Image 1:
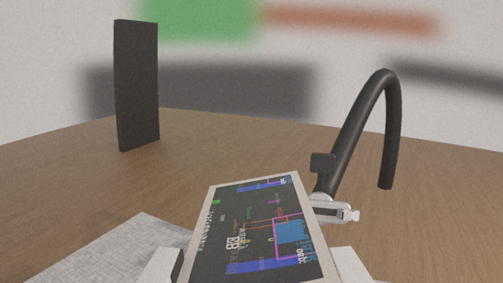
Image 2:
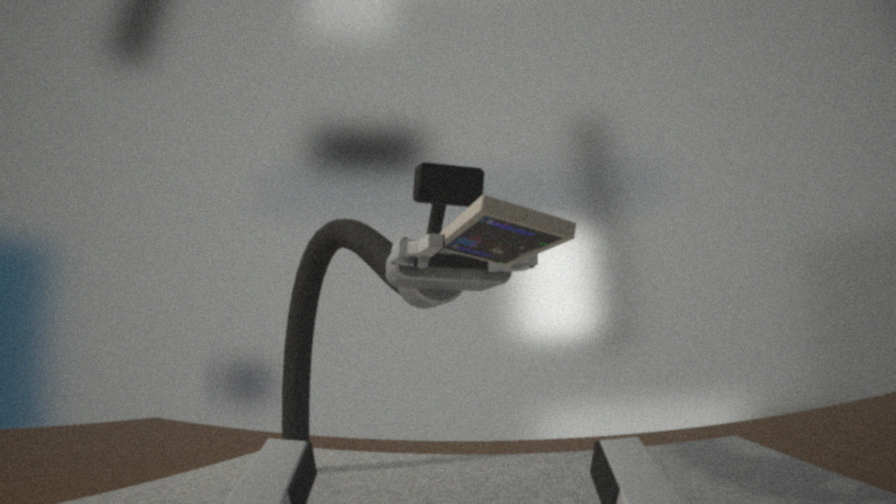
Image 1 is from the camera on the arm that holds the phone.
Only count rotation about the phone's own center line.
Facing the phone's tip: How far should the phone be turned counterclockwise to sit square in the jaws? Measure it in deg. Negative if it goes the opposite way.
10.8
